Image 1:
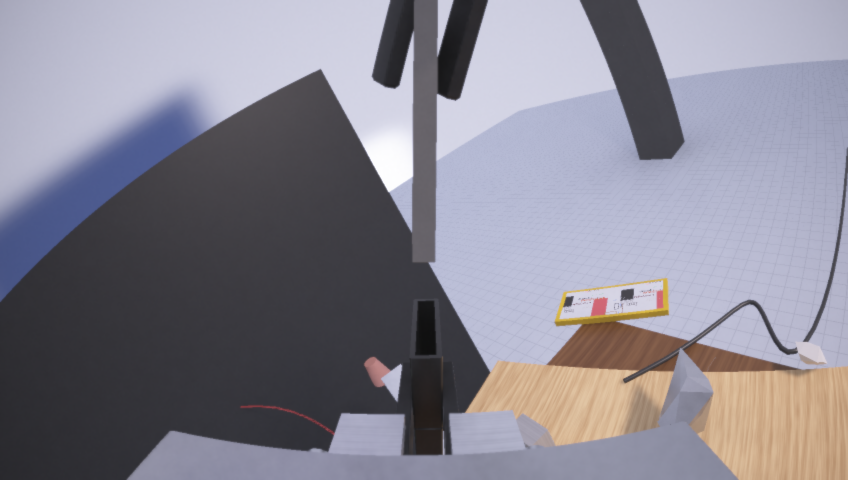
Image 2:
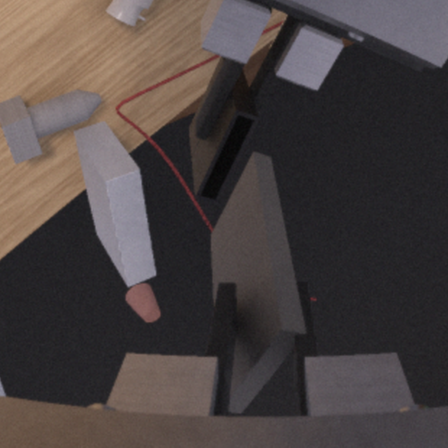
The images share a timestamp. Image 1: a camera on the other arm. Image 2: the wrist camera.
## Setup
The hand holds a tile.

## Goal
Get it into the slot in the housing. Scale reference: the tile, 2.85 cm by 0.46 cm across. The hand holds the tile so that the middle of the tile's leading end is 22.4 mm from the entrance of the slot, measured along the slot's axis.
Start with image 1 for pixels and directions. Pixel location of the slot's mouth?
(426, 324)
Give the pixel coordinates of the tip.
(423, 245)
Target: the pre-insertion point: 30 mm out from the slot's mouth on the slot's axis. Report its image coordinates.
(422, 211)
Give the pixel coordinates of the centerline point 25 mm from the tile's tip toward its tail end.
(423, 137)
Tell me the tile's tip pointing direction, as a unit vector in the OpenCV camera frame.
[-0.01, 0.97, 0.25]
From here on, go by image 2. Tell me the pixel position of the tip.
(239, 197)
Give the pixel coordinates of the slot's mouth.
(226, 159)
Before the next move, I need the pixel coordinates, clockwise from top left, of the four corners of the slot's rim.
(238, 114), (254, 120), (215, 200), (199, 195)
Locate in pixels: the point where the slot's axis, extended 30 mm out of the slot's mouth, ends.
(238, 223)
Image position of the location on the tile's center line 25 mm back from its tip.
(247, 268)
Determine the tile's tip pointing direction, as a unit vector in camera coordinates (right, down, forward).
[-0.10, -0.50, 0.86]
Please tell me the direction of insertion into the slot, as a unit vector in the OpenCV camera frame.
[-0.16, -0.45, 0.88]
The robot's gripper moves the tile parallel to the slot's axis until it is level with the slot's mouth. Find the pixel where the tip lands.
(229, 152)
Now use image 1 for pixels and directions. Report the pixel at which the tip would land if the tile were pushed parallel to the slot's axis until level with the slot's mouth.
(425, 329)
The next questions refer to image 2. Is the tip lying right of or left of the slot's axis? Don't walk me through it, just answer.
right
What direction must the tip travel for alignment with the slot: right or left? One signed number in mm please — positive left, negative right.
1.4
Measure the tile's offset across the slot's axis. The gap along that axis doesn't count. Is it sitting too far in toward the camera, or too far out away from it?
Too far in toward the camera
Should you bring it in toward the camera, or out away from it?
Out away from it
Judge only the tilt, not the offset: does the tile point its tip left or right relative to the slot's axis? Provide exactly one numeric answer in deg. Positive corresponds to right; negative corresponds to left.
4
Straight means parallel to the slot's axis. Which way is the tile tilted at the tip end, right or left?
Right
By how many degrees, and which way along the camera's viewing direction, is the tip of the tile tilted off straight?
2° toward the camera
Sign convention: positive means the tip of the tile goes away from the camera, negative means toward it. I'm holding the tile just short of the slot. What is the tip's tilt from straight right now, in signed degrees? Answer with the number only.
-2
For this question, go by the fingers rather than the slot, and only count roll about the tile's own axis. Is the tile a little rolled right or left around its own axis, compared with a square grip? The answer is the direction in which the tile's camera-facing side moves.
right
